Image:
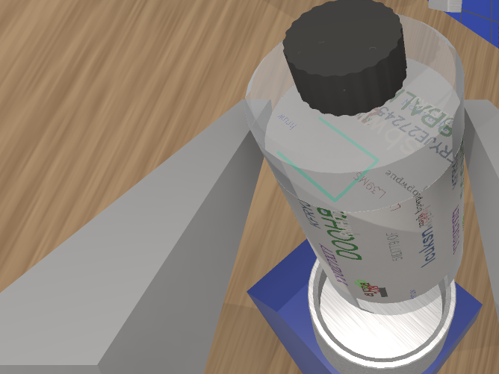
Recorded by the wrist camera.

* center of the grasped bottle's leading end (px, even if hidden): (391, 242)
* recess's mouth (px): (382, 285)
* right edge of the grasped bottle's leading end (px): (457, 243)
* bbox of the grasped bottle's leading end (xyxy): [328, 186, 457, 310]
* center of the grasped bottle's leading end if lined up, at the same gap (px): (384, 241)
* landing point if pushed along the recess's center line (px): (388, 286)
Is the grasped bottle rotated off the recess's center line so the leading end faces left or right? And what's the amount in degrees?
8° right
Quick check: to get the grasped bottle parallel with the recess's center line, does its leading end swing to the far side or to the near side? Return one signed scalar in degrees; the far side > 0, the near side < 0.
-4
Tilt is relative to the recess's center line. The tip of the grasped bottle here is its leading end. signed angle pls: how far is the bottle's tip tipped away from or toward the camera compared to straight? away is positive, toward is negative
+4°
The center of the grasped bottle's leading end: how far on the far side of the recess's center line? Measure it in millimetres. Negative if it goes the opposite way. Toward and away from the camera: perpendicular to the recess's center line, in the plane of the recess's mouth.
-0.1
